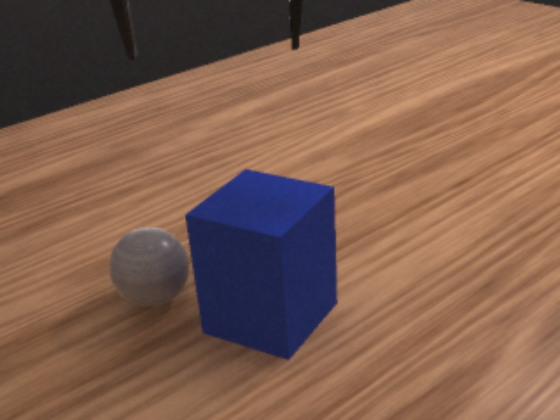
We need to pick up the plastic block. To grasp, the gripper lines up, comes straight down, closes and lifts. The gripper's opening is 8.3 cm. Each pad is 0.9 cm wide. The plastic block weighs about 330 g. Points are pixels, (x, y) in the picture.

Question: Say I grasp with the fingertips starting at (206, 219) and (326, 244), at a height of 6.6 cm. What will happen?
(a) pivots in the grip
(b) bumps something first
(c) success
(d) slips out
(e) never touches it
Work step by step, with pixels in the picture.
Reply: Way in: clear.
The fingers overlap it by 2.1 cm from their tips.
Width at the pads: 6.3 cm
Once gripped, the pads press on it head-on.
Weight: about 330 g
Center of mass: (266, 262), 0.1 cm horizontally from the middle of where it's gripped
The pads can hold that.
Answer: c
